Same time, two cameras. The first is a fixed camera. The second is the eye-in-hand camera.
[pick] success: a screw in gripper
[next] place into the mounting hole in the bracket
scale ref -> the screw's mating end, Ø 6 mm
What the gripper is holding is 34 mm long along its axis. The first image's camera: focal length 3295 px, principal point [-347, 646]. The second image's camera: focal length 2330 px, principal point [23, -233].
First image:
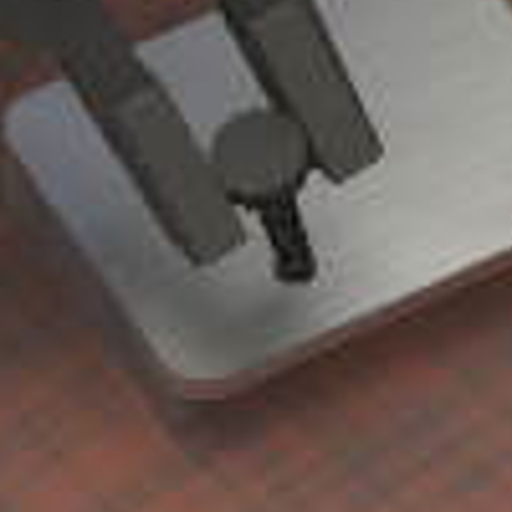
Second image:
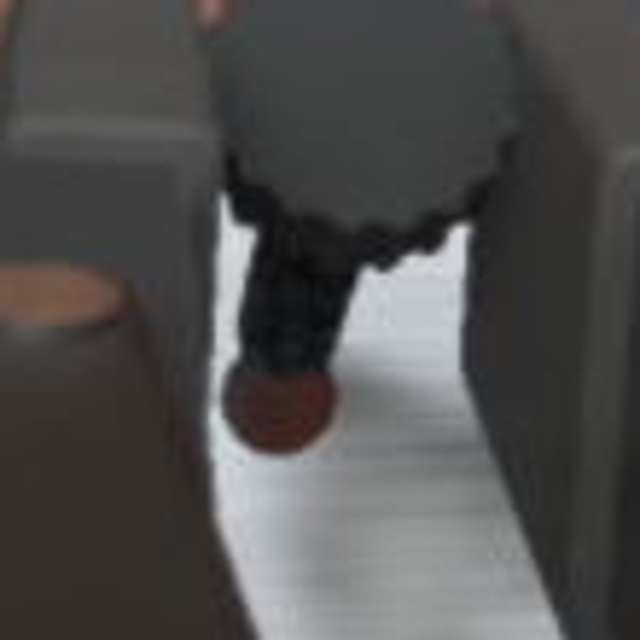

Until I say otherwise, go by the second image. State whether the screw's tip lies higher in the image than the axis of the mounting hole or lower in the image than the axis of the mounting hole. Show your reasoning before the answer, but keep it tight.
Tip at [286, 331], mounting hole at [277, 396]
Gap along the axis ≈ 7.0 mm
Pushed straight in, it lands at [311, 366]
Its miss has a component of 27.5 px toward the top of the picture
Scale that way ≈ 16.78 px/mm
Offset = 27.5 / 16.78 = 1.6 mm
Final answer: higher

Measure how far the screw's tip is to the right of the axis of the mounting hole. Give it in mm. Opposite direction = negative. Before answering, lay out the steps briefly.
Tip at [286, 331], mounting hole at [277, 396]
Gap along the axis ≈ 7.0 mm
Pushed straight in, it lands at [311, 366]
Its miss has a component of 35.6 px to the right
Scale that way ≈ 16.63 px/mm
Offset = 35.6 / 16.63 = 2.1 mm
Final answer: 2.1

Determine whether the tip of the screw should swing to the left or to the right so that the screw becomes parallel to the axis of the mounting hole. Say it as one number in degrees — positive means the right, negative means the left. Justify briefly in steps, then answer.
Tip at [286, 331]
30 mm back along its center line: [348, 116]
If it were straight, that would be at [146, 142]
The difference has a component of 196.6 px to the right
At about 21.29 px/mm, that's 196.6 / 21.29 = 9.2 mm
Its top leans asin(9.2 / 30) = 18° that way, so its tip points to the left
Final answer: 18

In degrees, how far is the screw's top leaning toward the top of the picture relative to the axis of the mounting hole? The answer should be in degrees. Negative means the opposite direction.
1

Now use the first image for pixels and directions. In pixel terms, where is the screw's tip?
[293, 252]

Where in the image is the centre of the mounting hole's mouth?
[295, 266]

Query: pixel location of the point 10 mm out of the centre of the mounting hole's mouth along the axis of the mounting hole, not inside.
[301, 228]

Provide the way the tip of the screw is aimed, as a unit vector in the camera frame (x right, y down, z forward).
[0.33, 0.32, 0.89]

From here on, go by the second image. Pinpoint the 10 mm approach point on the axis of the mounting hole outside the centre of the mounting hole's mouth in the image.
[238, 348]

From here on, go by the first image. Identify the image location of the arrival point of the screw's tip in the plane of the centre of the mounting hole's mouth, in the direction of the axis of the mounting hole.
[289, 279]

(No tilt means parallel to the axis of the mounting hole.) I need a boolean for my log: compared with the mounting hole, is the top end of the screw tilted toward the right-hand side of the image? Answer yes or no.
no

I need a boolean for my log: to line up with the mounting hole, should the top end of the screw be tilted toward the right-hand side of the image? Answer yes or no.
yes
